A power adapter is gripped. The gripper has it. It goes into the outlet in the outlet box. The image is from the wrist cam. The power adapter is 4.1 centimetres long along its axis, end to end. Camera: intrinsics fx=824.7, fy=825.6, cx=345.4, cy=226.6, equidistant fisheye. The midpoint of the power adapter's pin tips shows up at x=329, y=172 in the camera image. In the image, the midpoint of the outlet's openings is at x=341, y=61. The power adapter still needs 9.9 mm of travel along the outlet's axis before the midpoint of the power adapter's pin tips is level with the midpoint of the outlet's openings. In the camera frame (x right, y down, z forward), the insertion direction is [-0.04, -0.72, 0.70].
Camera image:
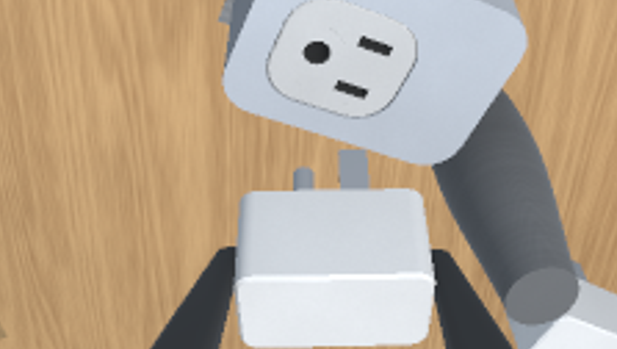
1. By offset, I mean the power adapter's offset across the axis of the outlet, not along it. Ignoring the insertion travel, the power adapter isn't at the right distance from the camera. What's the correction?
Bring it closer to the camera.
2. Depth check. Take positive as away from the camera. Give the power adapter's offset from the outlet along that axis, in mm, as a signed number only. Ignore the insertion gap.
+23.8
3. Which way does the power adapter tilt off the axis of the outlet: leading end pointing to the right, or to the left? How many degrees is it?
0 degrees
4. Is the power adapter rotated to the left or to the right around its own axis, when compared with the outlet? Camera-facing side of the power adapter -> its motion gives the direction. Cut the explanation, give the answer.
Left
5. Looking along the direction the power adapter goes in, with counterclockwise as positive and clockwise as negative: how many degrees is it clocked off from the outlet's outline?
23°
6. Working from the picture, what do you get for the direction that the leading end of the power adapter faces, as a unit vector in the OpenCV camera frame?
[-0.04, -0.72, 0.70]
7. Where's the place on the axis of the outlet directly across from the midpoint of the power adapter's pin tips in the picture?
x=343, y=87
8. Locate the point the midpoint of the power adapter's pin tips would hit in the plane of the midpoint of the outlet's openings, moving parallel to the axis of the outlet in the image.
x=328, y=144
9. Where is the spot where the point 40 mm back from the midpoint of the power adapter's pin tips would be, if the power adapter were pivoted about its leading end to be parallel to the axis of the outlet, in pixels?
x=334, y=310
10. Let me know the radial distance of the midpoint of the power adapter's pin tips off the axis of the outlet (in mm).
24.2 mm
